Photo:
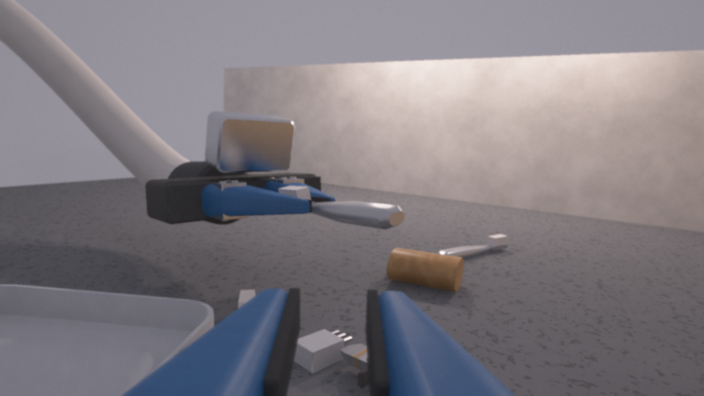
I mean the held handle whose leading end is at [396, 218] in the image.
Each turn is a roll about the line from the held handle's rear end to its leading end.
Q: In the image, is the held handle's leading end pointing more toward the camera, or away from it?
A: toward
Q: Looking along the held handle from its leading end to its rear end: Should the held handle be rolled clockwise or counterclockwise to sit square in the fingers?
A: clockwise
